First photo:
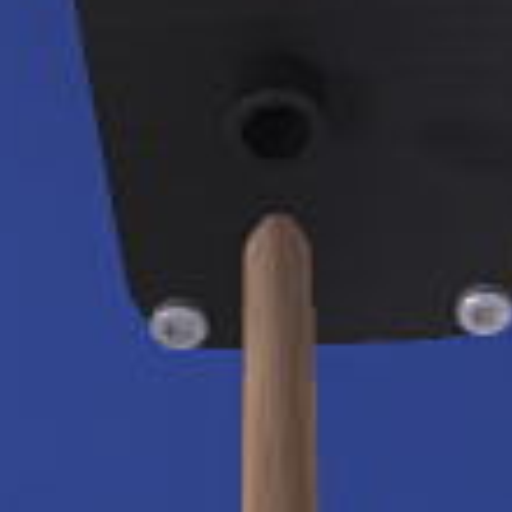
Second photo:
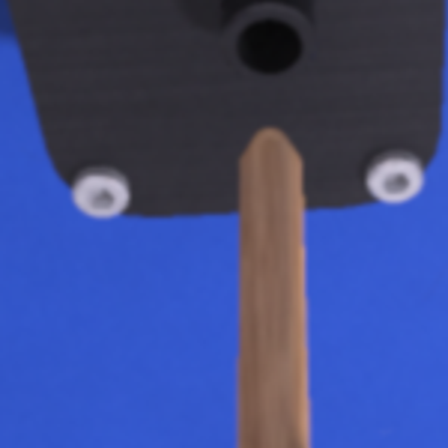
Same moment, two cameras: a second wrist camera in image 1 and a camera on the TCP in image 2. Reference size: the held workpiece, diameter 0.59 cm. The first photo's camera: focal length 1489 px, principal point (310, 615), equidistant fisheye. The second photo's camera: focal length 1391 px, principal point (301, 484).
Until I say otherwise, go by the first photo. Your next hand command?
It's lined up and straight, so push it straight in.
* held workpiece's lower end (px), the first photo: (277, 226)
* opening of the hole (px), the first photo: (277, 133)
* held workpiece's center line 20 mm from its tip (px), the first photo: (279, 381)
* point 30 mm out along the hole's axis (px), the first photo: (278, 342)
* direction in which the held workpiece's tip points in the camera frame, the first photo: [-0.02, -0.81, 0.58]
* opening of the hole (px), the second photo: (269, 47)
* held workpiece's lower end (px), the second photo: (270, 141)
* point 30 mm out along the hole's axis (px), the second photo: (271, 255)
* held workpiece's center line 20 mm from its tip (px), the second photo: (271, 291)
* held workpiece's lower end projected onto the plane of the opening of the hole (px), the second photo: (269, 46)
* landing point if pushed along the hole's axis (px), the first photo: (277, 134)

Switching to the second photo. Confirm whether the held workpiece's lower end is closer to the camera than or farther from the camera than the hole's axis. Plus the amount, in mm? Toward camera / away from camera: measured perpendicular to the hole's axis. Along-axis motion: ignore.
0.1 mm closer

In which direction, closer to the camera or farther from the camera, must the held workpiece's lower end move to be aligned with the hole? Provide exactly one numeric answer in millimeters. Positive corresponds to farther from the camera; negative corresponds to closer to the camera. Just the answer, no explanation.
0.1
